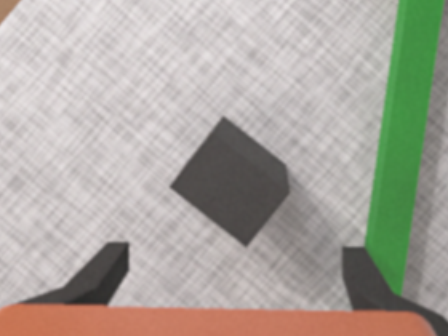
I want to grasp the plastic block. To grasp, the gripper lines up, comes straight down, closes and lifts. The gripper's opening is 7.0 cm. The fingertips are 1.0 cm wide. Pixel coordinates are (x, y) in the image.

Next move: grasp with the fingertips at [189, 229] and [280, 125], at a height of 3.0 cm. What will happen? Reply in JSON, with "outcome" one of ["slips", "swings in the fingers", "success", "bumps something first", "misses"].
{"outcome": "success"}
